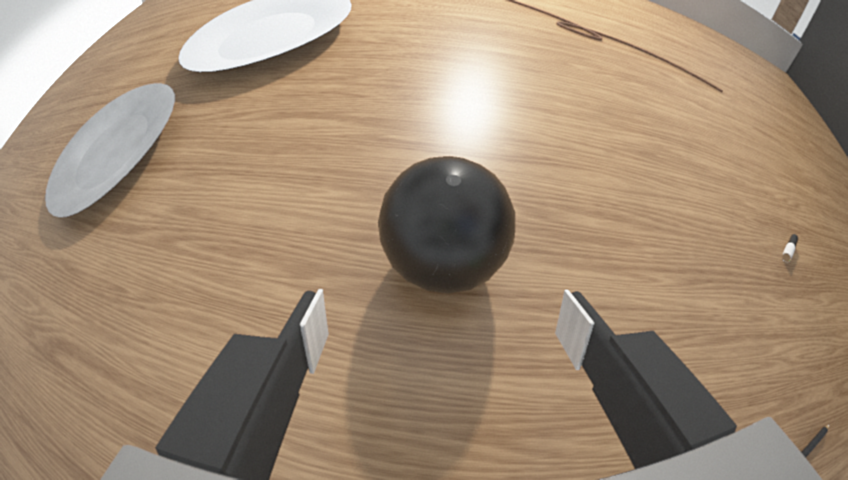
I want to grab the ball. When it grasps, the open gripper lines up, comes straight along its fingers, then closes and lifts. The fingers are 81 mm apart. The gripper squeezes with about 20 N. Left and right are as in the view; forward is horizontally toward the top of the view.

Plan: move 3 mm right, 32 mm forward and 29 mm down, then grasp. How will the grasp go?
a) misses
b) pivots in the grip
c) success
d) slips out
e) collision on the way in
d
